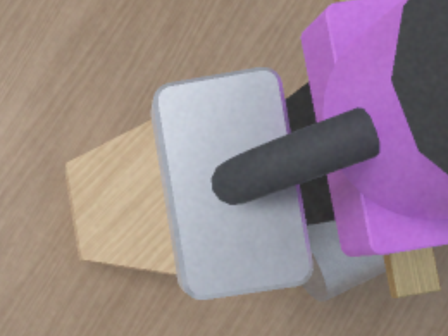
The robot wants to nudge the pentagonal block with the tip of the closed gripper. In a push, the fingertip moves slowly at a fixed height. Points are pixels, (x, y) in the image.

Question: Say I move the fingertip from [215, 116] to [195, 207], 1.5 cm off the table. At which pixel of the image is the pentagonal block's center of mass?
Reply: [136, 203]

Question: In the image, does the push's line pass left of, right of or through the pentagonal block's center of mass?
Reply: Right of it

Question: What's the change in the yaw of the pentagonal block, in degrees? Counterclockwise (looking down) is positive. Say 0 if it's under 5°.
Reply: -36
